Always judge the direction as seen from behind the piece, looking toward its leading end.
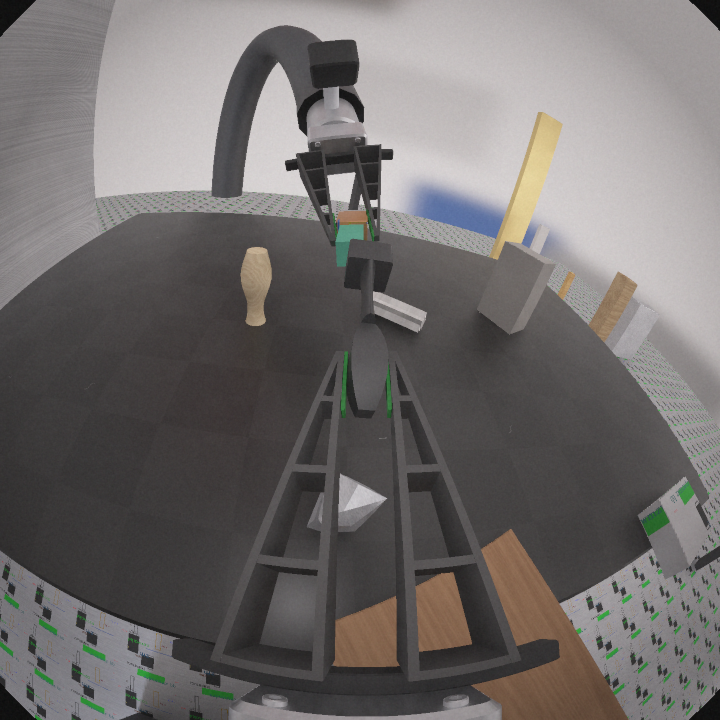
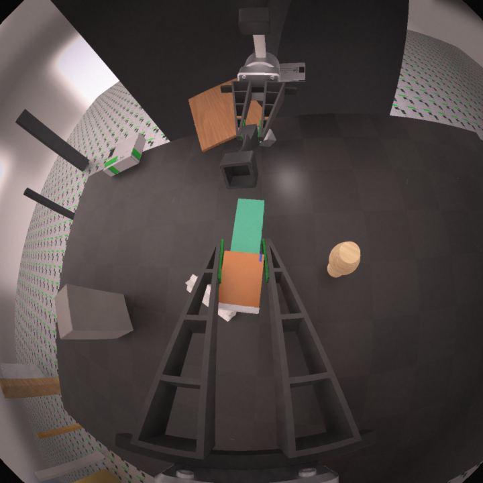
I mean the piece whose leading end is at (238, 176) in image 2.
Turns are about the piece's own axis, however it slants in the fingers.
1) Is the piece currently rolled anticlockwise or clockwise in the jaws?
Clockwise
